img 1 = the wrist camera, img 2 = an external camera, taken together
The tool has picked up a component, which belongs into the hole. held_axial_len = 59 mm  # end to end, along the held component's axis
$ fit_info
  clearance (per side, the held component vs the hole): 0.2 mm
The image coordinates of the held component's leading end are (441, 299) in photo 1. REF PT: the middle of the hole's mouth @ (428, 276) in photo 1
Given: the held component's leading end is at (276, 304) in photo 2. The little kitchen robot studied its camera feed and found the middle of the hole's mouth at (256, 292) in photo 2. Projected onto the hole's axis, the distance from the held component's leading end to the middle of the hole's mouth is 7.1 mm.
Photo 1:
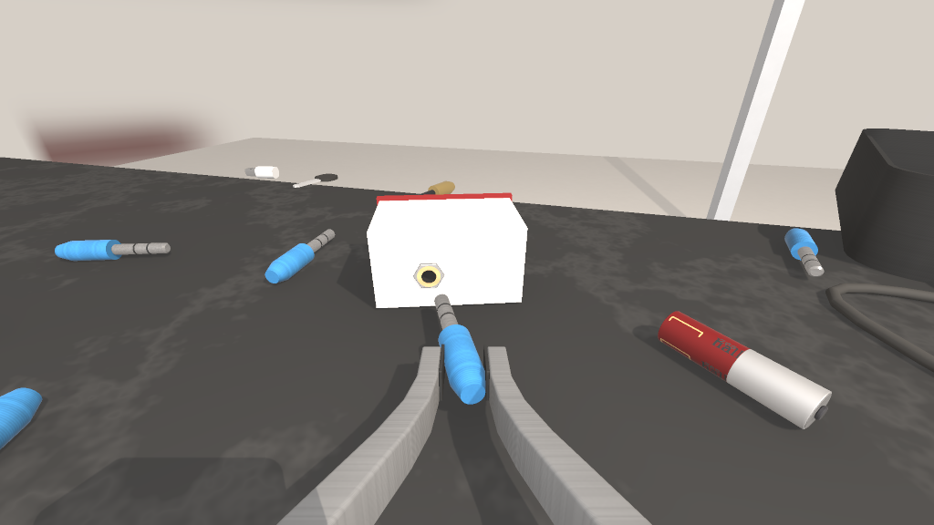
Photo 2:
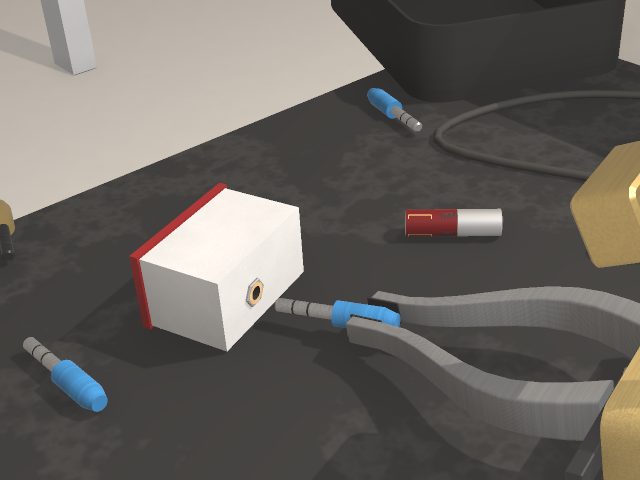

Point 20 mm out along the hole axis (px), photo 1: (428, 301)
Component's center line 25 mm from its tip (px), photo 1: (451, 330)
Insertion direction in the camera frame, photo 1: [-0.07, -0.46, 0.89]
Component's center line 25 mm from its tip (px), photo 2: (325, 311)
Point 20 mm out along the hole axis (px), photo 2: (293, 304)
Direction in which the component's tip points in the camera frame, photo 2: [-0.92, -0.11, 0.36]
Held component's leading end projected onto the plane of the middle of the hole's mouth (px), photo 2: (263, 300)
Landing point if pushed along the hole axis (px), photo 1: (440, 291)
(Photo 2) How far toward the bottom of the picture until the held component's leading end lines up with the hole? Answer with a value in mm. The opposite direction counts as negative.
-2
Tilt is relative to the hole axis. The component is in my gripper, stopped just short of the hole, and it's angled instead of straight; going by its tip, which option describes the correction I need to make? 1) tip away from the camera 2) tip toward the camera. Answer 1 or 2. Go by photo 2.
1
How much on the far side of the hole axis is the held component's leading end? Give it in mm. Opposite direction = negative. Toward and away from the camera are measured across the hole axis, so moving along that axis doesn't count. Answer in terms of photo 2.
9
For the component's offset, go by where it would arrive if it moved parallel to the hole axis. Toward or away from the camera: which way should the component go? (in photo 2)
Toward the camera
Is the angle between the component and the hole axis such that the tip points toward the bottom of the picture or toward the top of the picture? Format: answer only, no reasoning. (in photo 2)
Down
